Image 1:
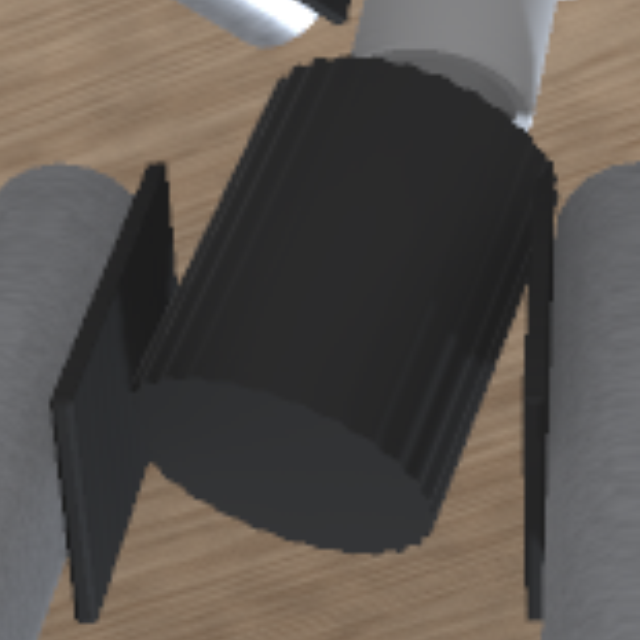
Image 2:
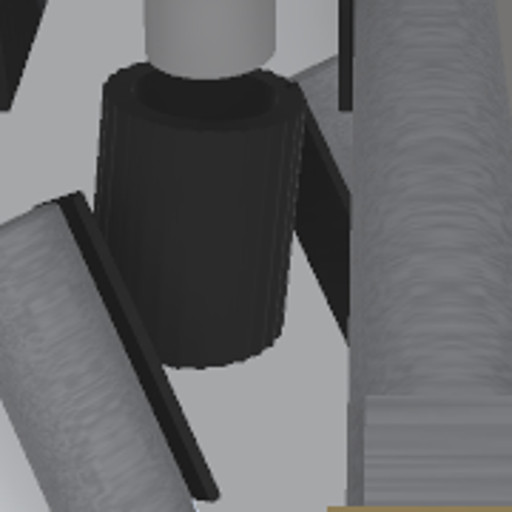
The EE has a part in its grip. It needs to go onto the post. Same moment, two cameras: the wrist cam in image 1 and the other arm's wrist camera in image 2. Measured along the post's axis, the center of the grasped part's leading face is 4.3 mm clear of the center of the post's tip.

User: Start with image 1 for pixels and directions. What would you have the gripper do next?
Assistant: Tilt the part's rear end 8.9° to the right, pivoting on its leading end. Shift the part 0.9 mm to the right. Then slide it straight on.
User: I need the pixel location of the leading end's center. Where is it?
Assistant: [413, 154]
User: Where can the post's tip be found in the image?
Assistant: [438, 104]
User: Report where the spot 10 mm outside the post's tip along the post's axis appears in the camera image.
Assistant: [409, 228]
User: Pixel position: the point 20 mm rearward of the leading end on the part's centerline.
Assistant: [304, 405]
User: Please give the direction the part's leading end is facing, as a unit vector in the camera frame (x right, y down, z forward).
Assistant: [0.30, -0.80, 0.52]
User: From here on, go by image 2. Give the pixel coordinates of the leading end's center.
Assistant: [205, 92]
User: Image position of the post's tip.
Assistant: [211, 51]
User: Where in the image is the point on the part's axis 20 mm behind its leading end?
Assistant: [188, 275]
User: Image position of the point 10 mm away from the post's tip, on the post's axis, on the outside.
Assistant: [214, 140]
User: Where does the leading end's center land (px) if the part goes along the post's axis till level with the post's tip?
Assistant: [203, 53]
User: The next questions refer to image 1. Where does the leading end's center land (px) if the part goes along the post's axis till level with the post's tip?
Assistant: [425, 102]
